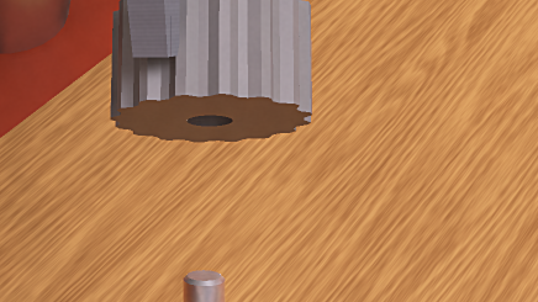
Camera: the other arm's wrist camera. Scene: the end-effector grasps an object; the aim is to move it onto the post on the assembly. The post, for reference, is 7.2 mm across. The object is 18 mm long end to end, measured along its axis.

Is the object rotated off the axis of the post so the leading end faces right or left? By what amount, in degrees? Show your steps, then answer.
Leading end at (209, 121)
10 mm back along its center line: (210, 62)
If it were straight, that would be at (209, 59)
The difference has a component of 0.3 px right
At about 6.19 px/mm, that's 0.3 / 6.19 = 0.0 mm
Its back end leans asin(0.0 / 10) = 0° that way
=> 0 degrees
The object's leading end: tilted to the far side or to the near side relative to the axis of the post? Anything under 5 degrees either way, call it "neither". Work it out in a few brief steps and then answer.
If it were straight, the object would be seen about 82° from end-on
It's seen about 104° from end-on
Its back end leans 104 - 82 = 22° to the far side, so its leading end points to the near side
=> near side
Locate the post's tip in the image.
(204, 275)
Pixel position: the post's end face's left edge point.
(187, 275)
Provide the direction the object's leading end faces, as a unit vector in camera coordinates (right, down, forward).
[-0.03, 0.99, -0.16]
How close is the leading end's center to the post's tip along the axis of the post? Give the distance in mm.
27.0 mm
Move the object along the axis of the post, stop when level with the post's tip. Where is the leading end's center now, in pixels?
(209, 278)
